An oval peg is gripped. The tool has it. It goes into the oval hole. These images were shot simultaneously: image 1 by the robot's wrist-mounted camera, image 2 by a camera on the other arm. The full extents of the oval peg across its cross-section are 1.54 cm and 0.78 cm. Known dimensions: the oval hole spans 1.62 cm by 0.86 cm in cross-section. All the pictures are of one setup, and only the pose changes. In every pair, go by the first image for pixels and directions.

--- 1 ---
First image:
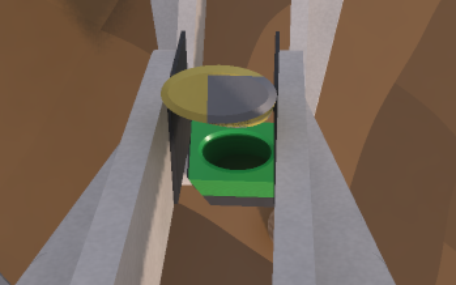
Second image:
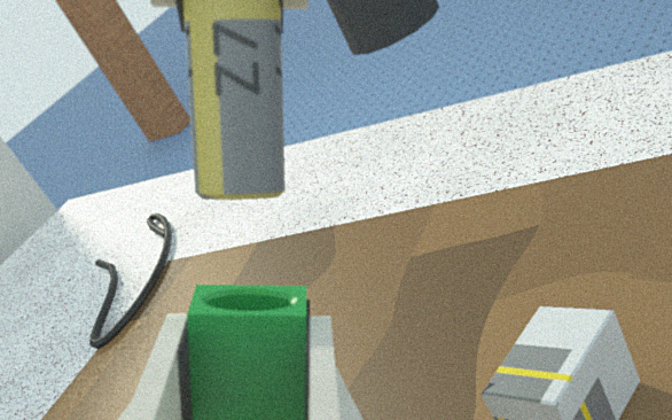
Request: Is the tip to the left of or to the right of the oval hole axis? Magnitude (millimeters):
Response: right, 0.9 mm

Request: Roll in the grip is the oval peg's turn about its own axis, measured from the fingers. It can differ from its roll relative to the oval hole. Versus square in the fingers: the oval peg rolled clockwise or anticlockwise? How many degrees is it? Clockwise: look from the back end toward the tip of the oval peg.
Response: clockwise, 1 degree
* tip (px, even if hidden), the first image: (235, 109)
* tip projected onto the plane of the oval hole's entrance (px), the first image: (240, 127)

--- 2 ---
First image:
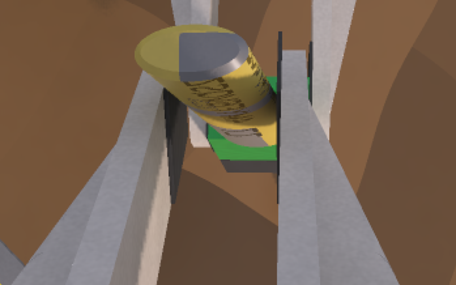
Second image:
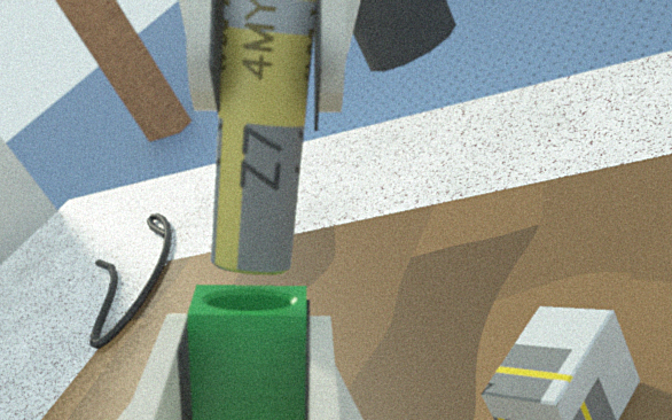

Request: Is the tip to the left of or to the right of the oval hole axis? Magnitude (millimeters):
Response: 0.0 mm

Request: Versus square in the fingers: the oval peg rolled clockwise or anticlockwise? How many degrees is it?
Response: anticlockwise, 1 degree
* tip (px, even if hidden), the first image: (258, 129)
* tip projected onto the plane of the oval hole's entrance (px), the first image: (258, 132)

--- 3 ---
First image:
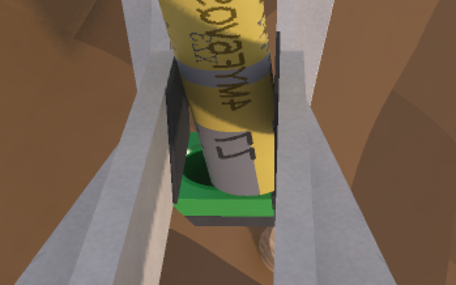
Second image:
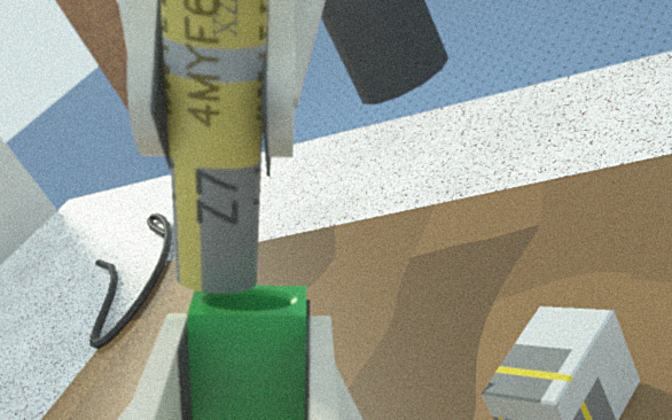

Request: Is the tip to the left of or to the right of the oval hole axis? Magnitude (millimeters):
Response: right, 6.3 mm

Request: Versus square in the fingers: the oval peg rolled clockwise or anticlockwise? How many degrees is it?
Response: 0 degrees
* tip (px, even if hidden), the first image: (249, 180)
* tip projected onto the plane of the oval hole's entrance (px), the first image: (249, 181)
